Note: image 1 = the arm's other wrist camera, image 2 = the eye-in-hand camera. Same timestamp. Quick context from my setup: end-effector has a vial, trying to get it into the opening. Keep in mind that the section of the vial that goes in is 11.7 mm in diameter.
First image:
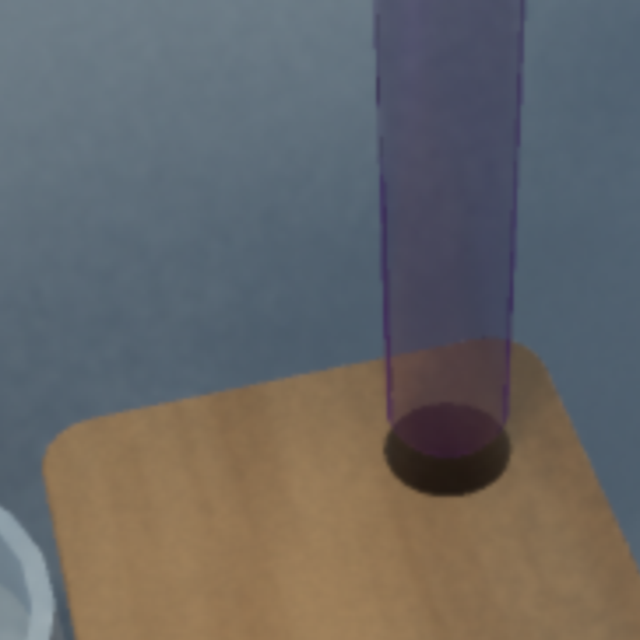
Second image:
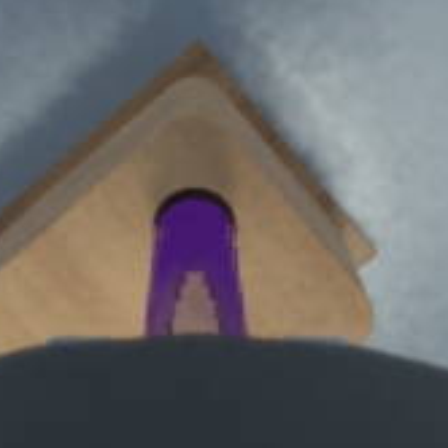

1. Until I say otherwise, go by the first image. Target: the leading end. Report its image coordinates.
(447, 415)

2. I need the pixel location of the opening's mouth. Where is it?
(447, 448)

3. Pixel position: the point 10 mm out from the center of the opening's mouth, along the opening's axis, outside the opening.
(447, 378)

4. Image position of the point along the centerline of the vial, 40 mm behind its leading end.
(449, 78)

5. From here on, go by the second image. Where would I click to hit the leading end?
(194, 237)

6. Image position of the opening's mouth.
(194, 229)

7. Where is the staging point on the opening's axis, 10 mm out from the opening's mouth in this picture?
(194, 245)

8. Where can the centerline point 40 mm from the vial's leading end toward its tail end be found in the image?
(195, 315)

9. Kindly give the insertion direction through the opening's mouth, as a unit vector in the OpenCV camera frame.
[0.00, -0.35, 0.94]

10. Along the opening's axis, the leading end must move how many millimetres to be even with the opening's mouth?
4.9 mm

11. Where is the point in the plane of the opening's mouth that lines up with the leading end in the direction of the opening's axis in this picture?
(194, 229)

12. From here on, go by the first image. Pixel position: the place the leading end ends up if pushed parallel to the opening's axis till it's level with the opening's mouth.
(447, 449)

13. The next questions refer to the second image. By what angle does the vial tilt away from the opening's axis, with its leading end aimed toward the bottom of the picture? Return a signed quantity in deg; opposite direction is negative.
0.1

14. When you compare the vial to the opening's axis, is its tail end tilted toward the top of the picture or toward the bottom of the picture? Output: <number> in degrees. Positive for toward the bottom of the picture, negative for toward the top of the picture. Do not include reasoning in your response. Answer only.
-0.1
